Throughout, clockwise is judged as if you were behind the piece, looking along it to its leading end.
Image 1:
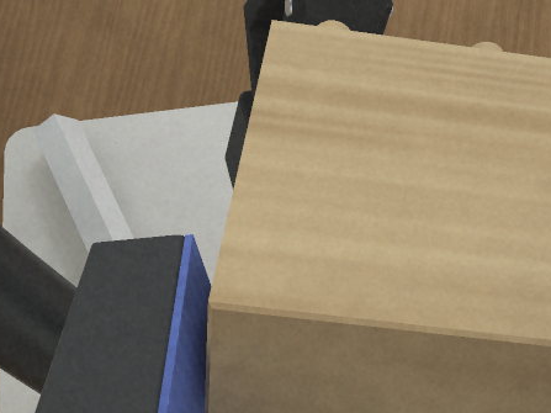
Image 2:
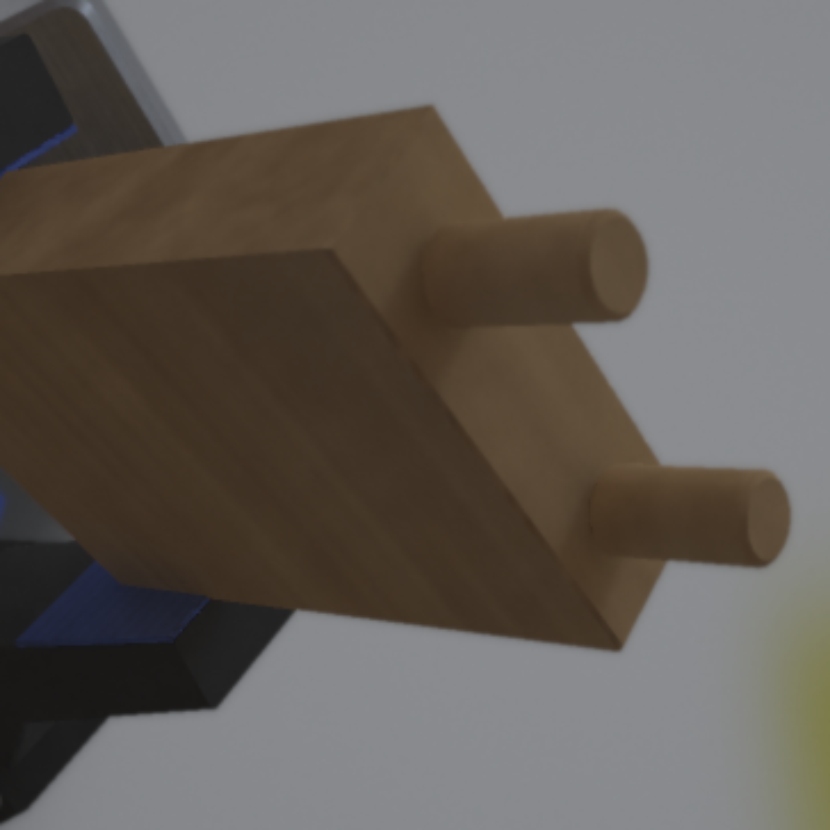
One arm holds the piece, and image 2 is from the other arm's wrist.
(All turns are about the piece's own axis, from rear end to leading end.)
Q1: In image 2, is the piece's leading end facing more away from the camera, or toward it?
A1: toward
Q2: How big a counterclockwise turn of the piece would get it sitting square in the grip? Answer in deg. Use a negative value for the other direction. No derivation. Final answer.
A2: 14
